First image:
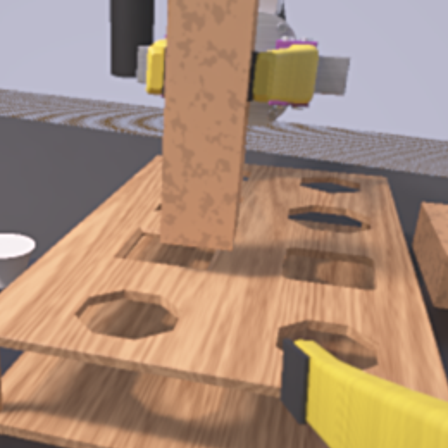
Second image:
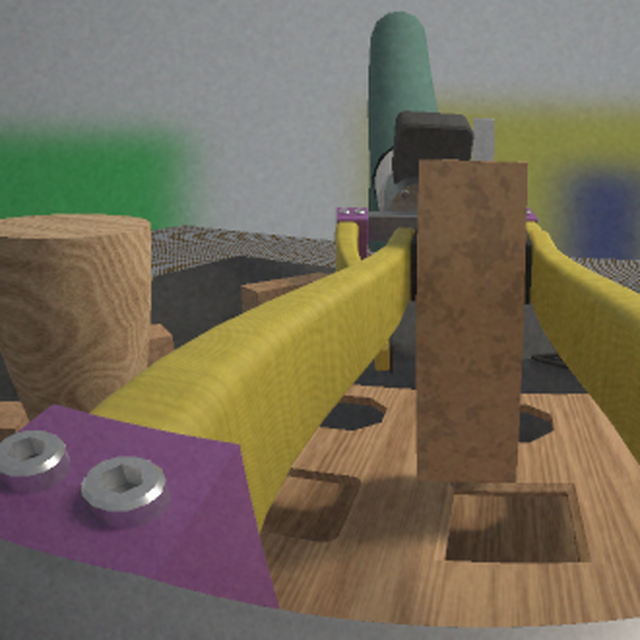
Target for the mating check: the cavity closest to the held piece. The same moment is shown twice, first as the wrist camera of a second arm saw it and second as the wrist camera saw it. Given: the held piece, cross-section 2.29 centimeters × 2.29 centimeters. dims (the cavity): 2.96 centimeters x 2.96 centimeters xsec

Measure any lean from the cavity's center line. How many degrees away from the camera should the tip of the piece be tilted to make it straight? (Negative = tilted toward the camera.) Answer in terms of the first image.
-4°
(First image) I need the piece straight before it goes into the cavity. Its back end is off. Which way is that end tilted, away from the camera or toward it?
Toward the camera.
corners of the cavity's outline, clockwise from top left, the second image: (454, 485), (567, 487), (581, 557), (444, 555)
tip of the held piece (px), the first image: (200, 232)
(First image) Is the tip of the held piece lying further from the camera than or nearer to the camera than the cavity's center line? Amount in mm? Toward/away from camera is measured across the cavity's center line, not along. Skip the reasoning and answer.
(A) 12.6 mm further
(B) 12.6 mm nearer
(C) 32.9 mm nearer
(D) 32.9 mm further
B
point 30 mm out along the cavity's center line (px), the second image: (517, 412)
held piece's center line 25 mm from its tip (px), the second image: (468, 368)
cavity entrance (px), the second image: (511, 519)
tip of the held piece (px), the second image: (467, 460)
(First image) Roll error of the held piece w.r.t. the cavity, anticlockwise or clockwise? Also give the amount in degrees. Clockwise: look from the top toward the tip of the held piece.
3° anticlockwise
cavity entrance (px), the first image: (172, 246)
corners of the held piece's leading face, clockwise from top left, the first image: (172, 216), (238, 222), (231, 250), (159, 242)
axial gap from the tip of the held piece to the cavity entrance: 10.6 mm
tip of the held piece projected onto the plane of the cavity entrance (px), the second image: (466, 494)
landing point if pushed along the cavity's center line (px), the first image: (198, 261)
